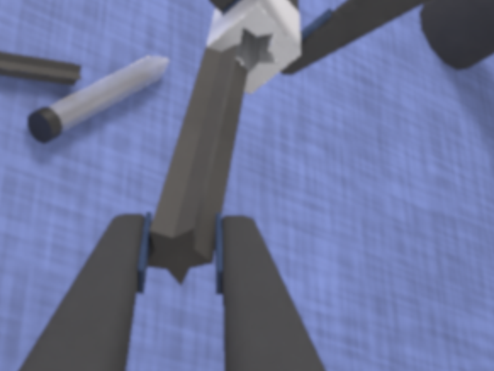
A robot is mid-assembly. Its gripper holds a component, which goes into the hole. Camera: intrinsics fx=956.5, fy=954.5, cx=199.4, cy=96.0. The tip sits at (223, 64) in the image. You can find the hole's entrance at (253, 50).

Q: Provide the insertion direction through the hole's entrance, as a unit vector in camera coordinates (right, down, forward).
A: [0.08, -0.38, 0.92]
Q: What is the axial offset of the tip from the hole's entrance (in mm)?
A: 2.6
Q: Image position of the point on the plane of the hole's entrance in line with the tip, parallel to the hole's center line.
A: (223, 61)
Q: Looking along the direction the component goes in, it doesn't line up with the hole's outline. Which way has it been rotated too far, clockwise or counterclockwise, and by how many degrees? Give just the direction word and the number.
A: counterclockwise 19
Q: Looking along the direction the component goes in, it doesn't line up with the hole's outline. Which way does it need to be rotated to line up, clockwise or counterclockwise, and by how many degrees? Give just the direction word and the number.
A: clockwise 19
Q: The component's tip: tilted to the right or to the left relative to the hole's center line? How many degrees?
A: 2 degrees right
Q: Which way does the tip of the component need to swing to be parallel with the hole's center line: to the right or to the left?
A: Left
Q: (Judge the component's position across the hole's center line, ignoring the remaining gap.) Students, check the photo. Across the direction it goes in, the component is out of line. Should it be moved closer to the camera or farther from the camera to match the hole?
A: Closer
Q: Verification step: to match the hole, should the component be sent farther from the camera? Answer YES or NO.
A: NO
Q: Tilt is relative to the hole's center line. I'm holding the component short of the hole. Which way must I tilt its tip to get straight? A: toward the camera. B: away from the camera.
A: B
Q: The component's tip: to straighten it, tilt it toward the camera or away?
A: Away, by 3°.
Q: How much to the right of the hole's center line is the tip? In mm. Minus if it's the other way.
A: -7.4
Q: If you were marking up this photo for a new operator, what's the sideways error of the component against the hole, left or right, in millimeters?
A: Left, 7.4 mm
